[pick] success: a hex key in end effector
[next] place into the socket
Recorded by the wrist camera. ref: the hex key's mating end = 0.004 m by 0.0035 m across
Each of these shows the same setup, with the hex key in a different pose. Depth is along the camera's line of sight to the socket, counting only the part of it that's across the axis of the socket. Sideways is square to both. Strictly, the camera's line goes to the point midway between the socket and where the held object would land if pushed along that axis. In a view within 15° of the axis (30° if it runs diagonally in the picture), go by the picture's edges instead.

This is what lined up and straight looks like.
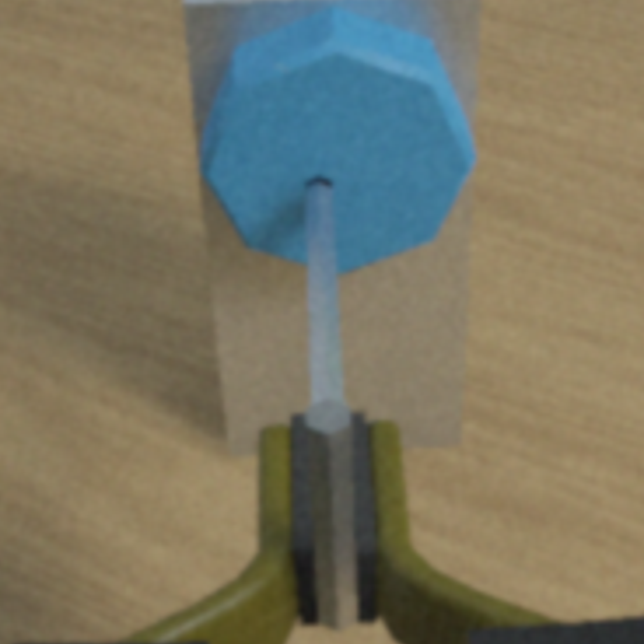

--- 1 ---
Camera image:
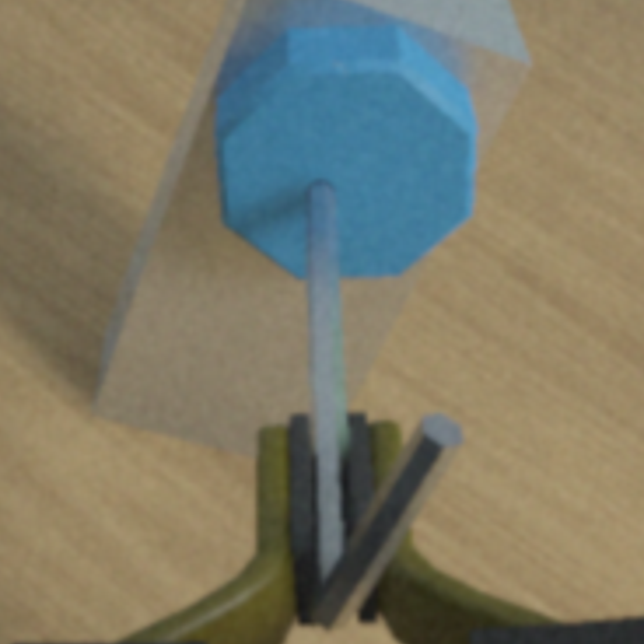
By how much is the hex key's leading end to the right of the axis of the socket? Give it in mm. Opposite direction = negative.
0.0
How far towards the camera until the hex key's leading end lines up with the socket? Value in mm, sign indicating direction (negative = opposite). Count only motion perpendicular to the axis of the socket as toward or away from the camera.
-0.1

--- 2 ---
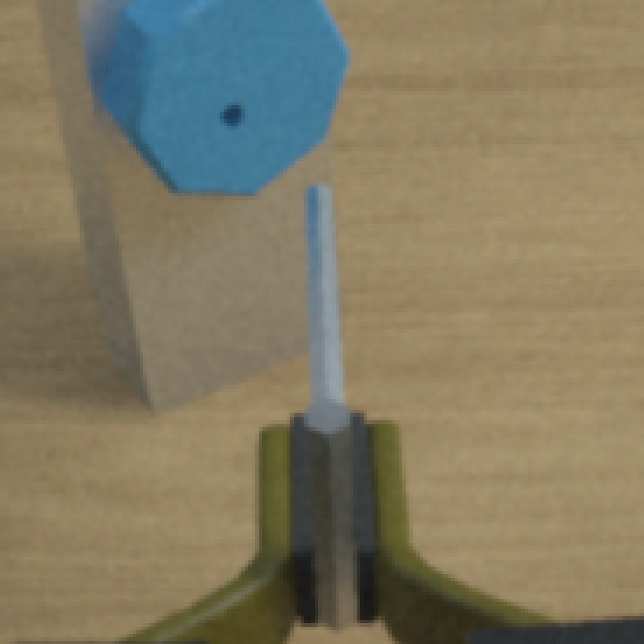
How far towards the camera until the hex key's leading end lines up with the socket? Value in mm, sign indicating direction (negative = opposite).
1.5

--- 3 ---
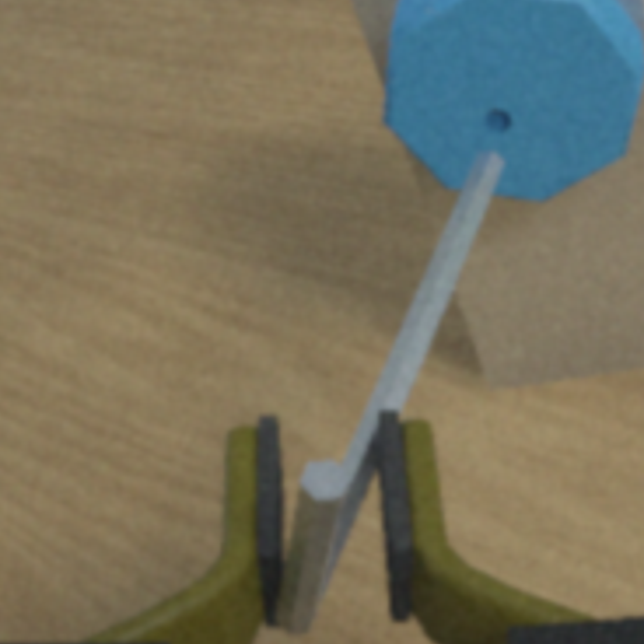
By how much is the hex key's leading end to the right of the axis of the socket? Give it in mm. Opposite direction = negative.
-0.7
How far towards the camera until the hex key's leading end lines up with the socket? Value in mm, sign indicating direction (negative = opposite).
-1.5

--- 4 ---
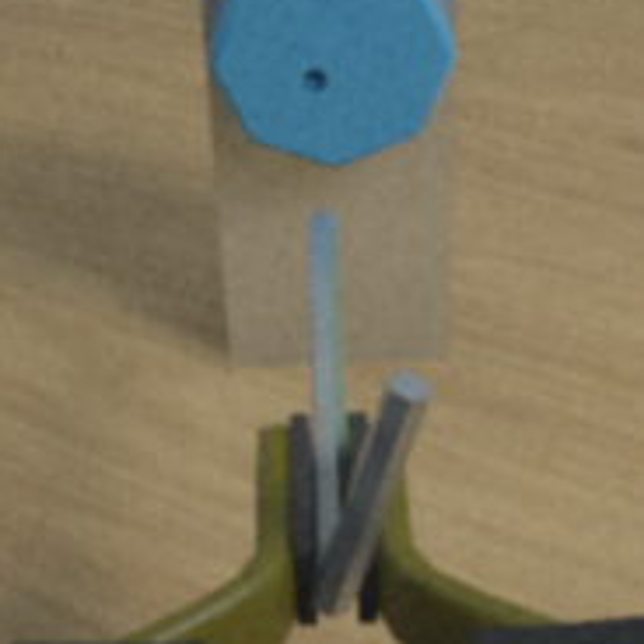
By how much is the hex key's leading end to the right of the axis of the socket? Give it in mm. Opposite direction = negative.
0.4
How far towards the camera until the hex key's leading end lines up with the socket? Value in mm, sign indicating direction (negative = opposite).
9.5

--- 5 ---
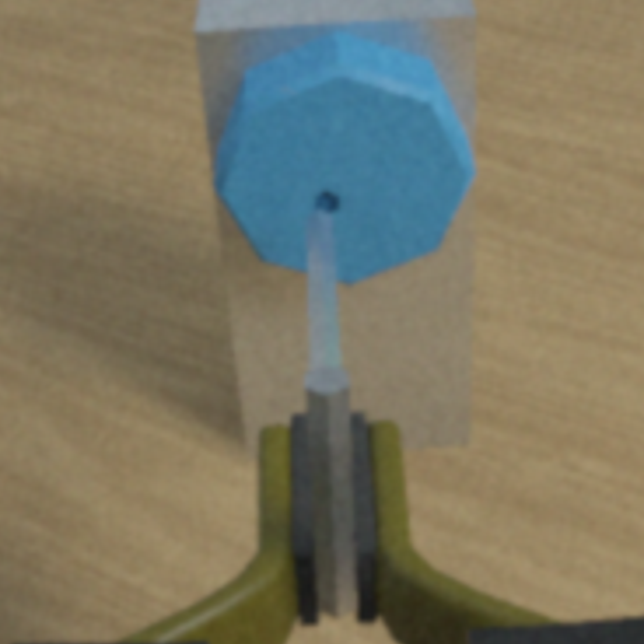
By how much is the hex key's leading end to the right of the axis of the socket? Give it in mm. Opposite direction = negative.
-1.2
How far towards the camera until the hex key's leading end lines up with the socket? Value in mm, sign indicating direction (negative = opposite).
-2.7

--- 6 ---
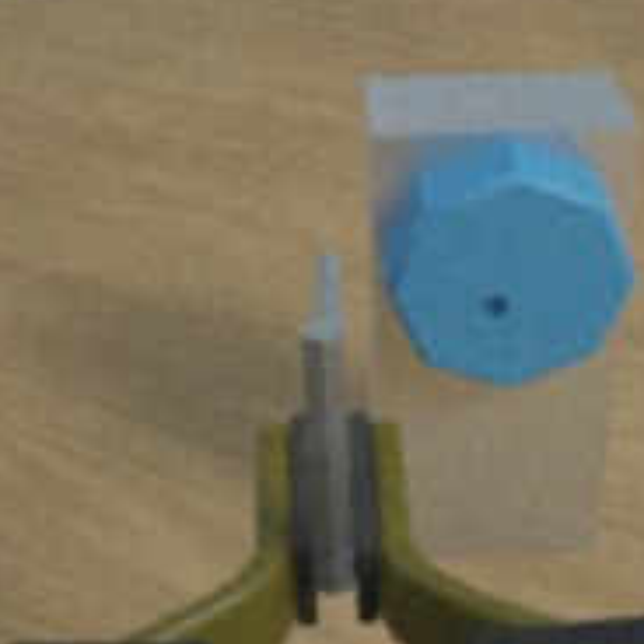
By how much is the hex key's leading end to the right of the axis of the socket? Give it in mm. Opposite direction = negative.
-22.7
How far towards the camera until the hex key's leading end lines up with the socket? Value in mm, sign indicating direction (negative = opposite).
-13.8
